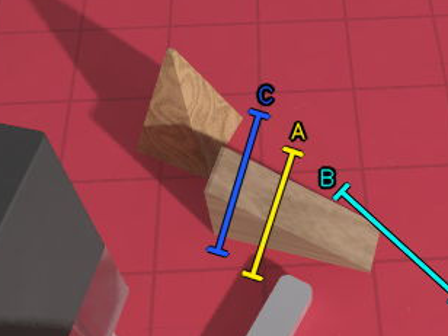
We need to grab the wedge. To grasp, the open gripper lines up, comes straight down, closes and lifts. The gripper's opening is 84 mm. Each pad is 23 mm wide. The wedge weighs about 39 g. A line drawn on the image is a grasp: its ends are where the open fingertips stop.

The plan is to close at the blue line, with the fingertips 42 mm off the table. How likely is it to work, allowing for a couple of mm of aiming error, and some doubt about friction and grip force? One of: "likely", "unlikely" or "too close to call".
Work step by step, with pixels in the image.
Open fingertips: (217, 251) and (259, 114)
Way in: clear.
The fingers overlap it by 7 mm from their tips.
Width at the pads: 28 mm
Once gripped, the pads press on it about 5° from head-on.
Weight: about 39 g
Center of mass: (274, 212), 23 mm horizontally from the middle of where it's gripped
The pads can hold that.
Answer: likely
